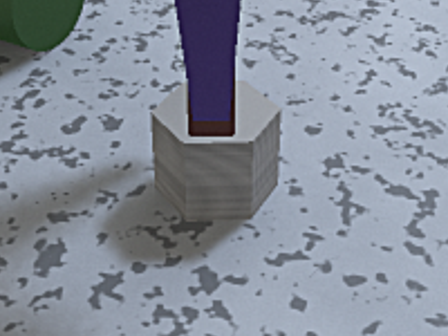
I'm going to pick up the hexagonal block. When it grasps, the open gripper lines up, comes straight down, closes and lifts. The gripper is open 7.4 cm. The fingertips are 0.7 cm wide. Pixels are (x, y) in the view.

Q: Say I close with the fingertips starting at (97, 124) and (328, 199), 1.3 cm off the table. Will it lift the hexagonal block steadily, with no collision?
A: Yes.
